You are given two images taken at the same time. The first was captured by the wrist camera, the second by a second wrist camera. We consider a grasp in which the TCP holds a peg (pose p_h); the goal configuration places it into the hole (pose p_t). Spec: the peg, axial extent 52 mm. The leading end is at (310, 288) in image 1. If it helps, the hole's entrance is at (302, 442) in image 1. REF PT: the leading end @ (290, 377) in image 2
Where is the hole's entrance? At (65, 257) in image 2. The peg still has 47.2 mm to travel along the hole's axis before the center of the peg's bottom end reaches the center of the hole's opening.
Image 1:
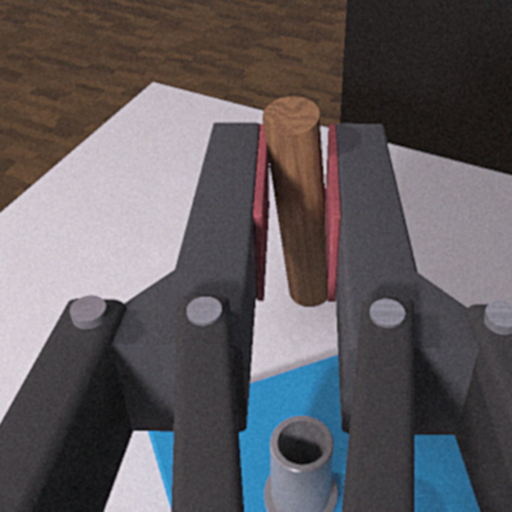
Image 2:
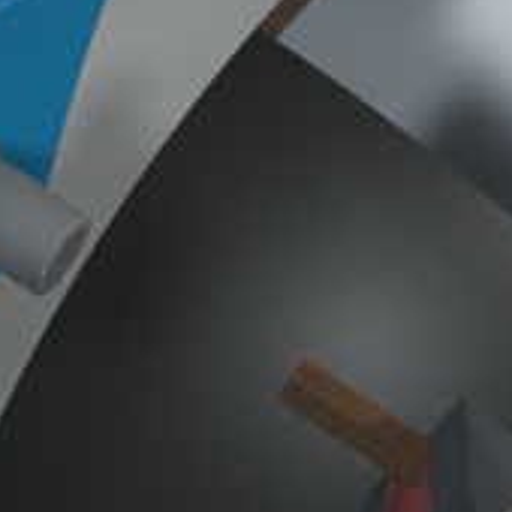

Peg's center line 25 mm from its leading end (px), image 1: (302, 217)
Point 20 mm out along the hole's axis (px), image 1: (303, 396)
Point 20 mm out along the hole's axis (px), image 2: (156, 316)
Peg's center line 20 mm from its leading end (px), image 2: (377, 434)
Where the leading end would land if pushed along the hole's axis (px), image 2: (86, 243)
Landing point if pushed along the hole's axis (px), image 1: (306, 410)

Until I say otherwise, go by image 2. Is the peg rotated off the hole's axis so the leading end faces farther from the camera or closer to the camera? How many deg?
10° farther

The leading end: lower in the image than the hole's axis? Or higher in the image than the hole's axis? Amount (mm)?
4 mm higher

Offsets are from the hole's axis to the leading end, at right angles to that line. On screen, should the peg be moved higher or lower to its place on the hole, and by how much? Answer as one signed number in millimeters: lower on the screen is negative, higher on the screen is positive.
-4 mm

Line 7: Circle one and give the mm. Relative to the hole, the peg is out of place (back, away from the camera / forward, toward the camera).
Back, away from the camera, 9 mm

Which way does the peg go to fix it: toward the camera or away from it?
Toward the camera, 9 mm.
